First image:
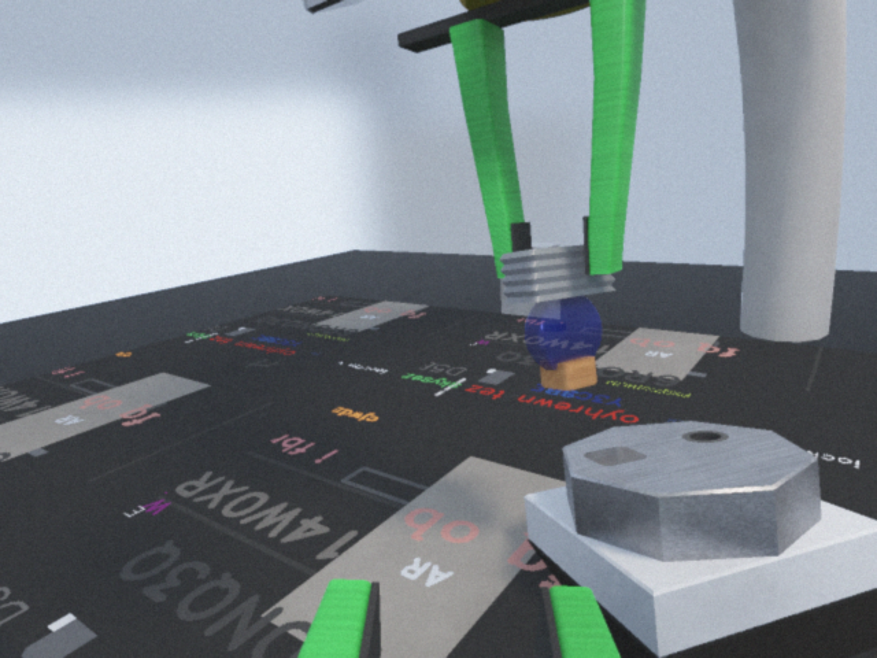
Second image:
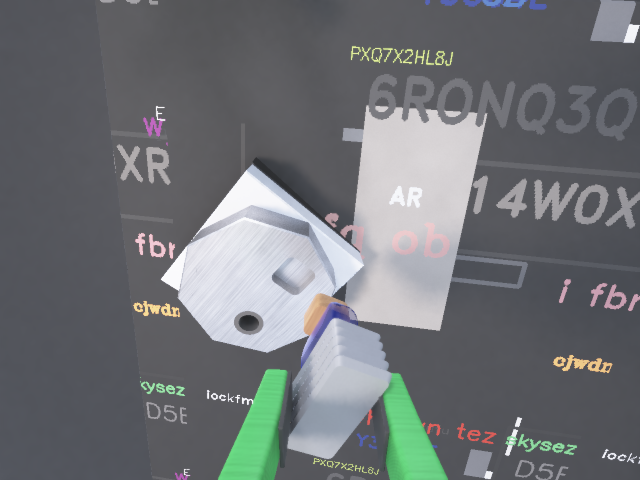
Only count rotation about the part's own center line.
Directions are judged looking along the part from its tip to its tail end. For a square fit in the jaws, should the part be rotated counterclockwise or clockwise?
Clockwise

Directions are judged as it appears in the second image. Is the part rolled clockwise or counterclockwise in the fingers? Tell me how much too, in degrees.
Clockwise, 25.5 deg

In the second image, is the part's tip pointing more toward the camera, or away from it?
Away

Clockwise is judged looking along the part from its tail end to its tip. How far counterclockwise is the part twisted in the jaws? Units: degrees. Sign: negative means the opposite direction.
-25.5

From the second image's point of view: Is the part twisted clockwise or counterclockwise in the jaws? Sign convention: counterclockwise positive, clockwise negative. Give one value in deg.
-25.5
